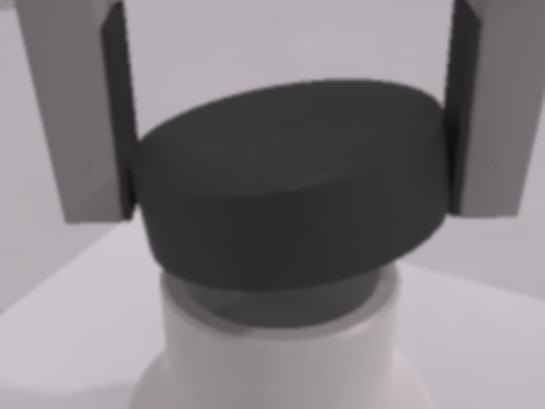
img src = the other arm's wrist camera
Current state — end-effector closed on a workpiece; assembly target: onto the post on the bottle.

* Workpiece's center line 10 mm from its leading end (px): [287, 153]
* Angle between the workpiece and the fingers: 10°
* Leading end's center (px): [297, 216]
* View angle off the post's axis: 56°
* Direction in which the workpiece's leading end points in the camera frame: [0.16, 0.87, 0.46]
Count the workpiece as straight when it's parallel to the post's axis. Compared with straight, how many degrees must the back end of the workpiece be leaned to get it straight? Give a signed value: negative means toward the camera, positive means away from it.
-5°
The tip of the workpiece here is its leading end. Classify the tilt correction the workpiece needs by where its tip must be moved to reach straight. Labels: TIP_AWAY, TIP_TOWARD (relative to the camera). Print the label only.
TIP_AWAY
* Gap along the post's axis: 0.0106 m
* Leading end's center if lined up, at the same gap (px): [280, 209]
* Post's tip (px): [280, 268]
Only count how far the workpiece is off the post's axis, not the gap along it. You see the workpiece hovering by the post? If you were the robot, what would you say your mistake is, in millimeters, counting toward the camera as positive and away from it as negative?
+1.9 mm
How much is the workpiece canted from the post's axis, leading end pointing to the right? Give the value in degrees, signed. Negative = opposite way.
+9
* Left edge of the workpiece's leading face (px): [151, 236]
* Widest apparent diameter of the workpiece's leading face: 303 px
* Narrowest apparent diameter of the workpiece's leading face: 127 px
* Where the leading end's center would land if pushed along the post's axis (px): [296, 275]
